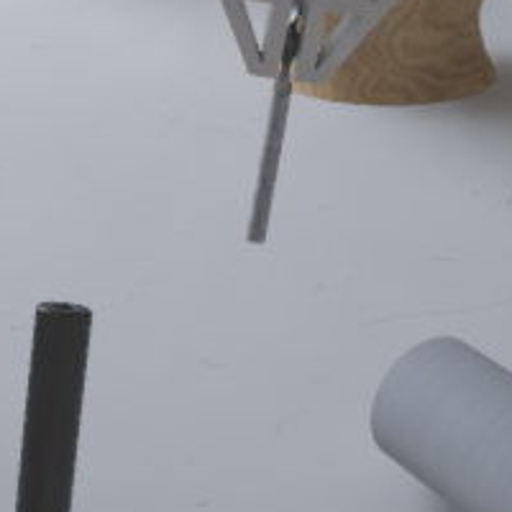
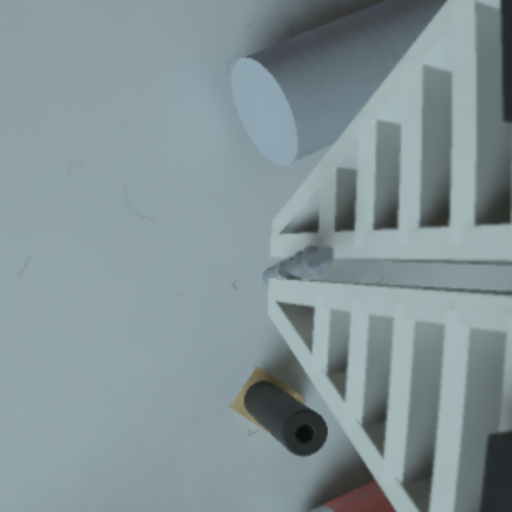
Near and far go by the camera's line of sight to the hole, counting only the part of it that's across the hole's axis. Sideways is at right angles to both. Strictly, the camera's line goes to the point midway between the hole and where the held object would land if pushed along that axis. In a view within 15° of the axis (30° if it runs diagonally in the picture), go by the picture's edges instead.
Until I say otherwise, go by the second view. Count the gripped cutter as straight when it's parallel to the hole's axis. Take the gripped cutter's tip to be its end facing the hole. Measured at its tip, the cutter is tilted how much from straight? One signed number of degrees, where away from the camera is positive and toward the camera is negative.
+8°
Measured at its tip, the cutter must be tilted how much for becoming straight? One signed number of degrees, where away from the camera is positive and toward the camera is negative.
-8°
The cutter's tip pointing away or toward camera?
away
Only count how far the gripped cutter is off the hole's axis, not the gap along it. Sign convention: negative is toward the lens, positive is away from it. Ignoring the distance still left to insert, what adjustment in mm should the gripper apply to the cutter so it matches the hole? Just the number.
21
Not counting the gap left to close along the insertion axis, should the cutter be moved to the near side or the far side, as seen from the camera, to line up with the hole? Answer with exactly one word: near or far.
far
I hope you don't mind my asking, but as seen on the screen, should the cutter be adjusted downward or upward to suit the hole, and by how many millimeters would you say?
Downward, 21 mm
